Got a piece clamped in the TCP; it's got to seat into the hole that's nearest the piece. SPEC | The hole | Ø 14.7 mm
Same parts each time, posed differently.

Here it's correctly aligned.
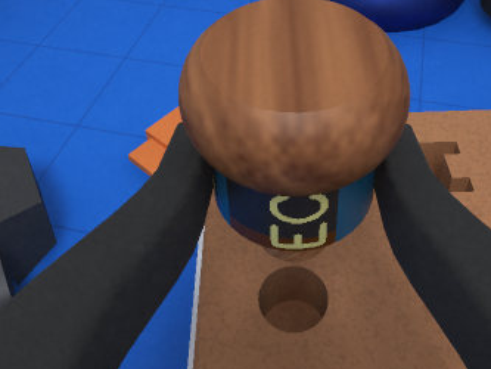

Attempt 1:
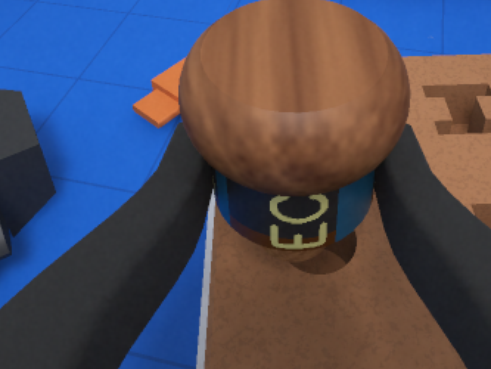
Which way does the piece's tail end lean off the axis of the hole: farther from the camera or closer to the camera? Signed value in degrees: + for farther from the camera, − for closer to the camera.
0.0
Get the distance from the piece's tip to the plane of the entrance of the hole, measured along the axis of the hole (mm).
2.6 mm

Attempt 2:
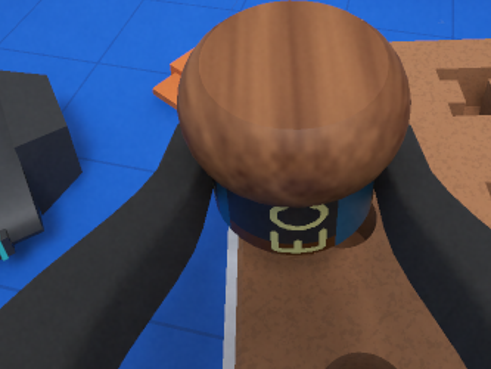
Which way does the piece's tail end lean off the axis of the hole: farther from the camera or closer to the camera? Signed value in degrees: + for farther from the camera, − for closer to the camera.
-2.2
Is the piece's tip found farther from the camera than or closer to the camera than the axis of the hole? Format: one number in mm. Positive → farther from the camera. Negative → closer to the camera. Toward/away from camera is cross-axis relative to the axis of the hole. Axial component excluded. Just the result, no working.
-5.3
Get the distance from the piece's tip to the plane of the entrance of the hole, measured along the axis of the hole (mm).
3.2 mm

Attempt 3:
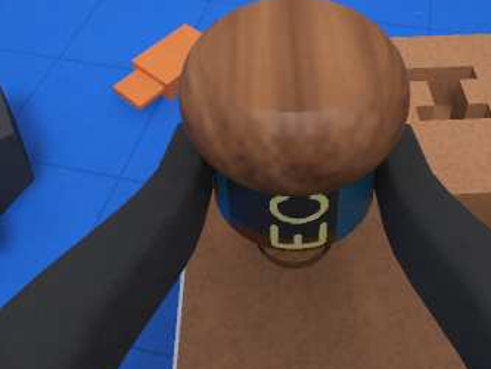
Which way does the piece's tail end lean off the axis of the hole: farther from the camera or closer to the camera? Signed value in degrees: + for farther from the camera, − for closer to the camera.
+4.3
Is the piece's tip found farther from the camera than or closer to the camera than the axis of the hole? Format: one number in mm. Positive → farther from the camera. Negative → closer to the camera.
0.0
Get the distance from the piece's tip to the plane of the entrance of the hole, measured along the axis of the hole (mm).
0.7 mm

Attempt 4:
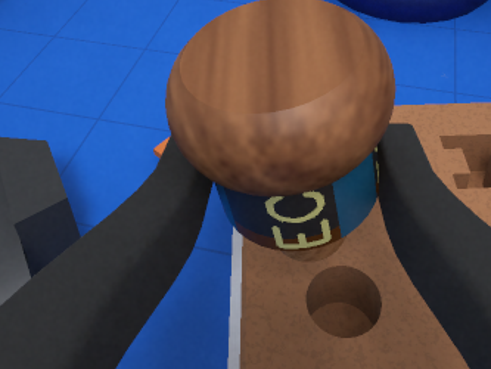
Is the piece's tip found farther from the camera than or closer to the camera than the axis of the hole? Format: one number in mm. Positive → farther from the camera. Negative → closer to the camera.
+4.2
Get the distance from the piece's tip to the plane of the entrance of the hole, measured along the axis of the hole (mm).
15.5 mm

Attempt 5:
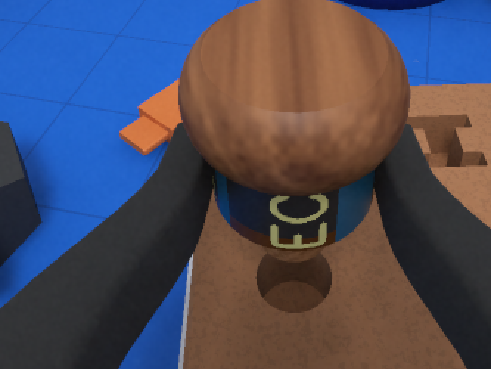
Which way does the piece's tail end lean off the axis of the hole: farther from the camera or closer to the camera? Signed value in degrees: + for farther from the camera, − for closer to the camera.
0.0
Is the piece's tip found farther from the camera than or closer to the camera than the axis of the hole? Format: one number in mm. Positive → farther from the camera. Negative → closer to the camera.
+2.9
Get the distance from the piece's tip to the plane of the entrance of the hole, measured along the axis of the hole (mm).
10.6 mm

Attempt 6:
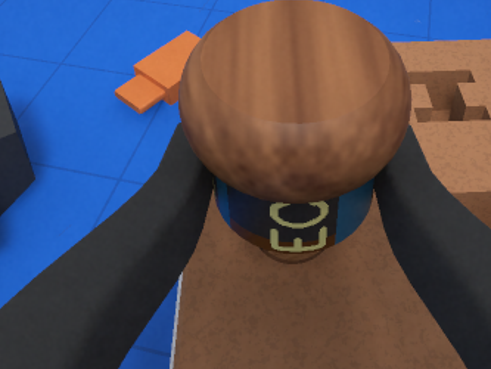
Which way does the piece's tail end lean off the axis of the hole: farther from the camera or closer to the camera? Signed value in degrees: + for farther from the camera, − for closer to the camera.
-0.3
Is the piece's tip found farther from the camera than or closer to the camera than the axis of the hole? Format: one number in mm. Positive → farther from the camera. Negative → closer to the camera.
-0.1
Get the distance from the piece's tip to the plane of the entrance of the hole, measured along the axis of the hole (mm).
0.4 mm

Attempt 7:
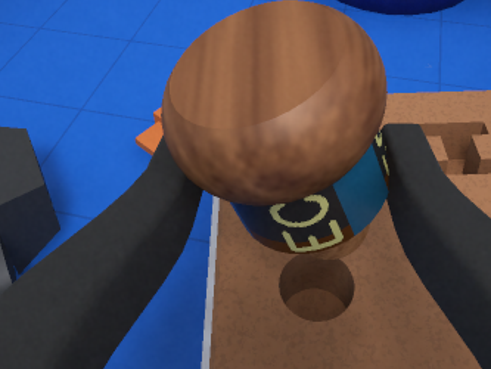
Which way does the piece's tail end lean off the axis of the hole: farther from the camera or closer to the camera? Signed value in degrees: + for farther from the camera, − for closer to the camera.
-3.0
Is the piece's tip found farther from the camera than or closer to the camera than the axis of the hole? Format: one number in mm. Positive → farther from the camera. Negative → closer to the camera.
+4.0
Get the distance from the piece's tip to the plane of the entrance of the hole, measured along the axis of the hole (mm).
13.2 mm
